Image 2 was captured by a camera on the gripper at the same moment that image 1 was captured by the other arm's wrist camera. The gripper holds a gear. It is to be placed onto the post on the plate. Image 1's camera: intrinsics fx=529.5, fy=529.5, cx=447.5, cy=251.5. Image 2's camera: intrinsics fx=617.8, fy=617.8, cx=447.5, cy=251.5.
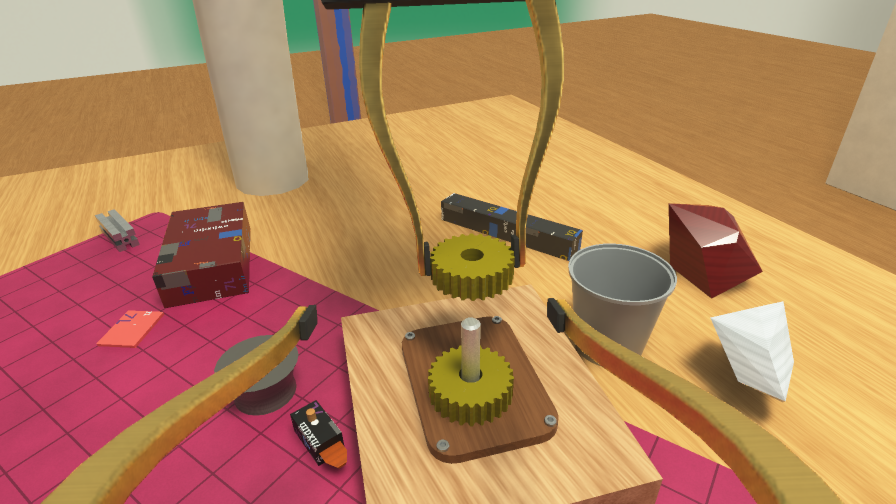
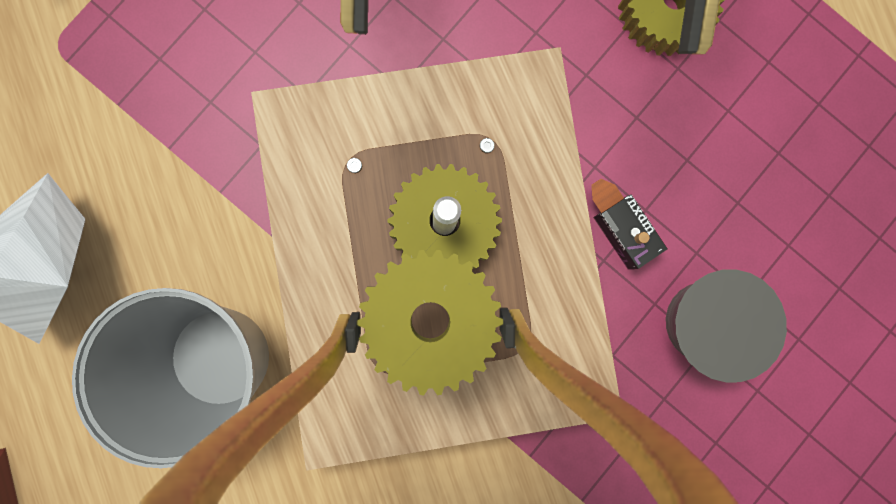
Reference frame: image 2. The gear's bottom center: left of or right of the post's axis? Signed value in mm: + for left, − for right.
+4.9
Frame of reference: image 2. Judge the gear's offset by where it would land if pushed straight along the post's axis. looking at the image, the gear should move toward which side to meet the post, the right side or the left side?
the right side
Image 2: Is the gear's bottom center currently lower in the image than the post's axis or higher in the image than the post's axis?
lower
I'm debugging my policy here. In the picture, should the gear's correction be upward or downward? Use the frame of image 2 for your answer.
Upward
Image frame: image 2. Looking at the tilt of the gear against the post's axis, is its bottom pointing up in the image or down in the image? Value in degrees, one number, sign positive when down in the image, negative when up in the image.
0.0
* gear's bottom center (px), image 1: [472, 276]
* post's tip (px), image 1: [470, 321]
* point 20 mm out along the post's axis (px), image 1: [470, 283]
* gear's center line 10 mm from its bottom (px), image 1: [472, 258]
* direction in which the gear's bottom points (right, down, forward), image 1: [0.02, 0.85, 0.53]
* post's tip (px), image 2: [447, 209]
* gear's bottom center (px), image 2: [430, 319]
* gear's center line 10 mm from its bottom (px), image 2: [430, 321]
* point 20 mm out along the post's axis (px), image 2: [449, 200]
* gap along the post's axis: 1.2 mm
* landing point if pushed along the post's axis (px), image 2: [430, 319]
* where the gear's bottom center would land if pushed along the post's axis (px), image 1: [472, 278]
